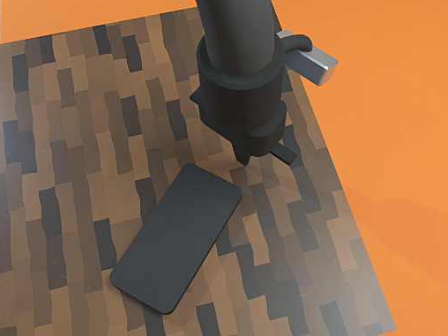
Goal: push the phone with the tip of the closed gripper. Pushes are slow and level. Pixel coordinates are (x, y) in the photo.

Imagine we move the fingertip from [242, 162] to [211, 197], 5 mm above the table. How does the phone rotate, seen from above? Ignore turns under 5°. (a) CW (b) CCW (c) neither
c
